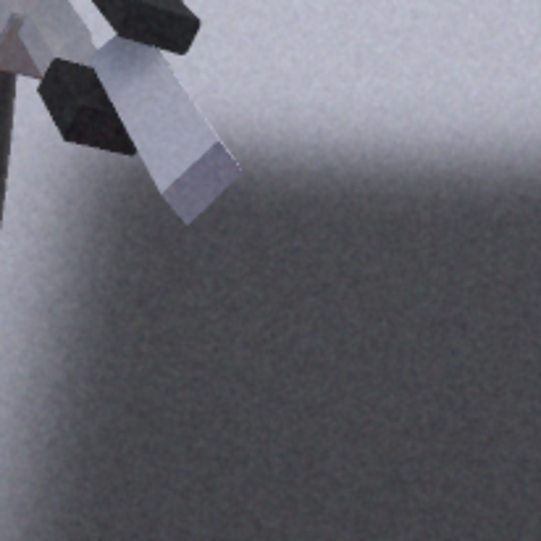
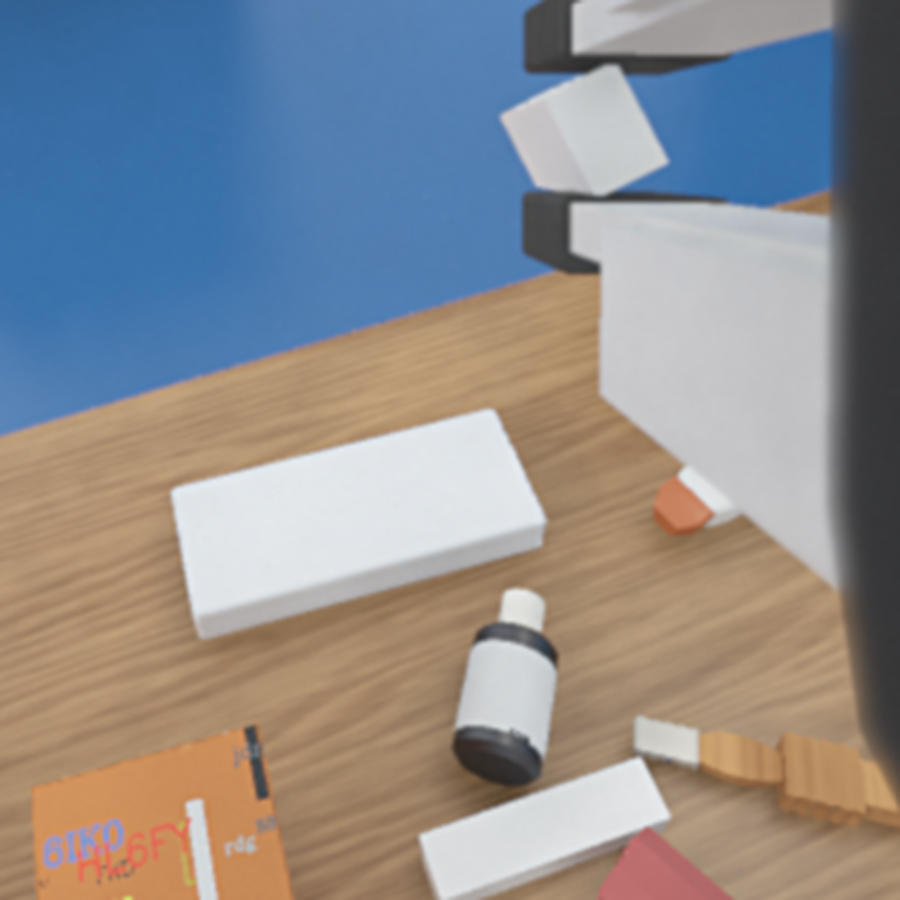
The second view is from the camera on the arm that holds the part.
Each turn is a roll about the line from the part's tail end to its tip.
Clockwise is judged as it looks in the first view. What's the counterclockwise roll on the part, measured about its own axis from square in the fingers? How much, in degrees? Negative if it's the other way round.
-27.7
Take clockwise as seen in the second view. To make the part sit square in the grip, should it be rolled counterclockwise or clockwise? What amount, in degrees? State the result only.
Clockwise, 27.7 degrees
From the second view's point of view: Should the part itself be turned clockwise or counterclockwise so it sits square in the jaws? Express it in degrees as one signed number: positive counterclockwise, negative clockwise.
-27.7
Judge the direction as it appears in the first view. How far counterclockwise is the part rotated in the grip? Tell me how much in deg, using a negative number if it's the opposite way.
-27.7
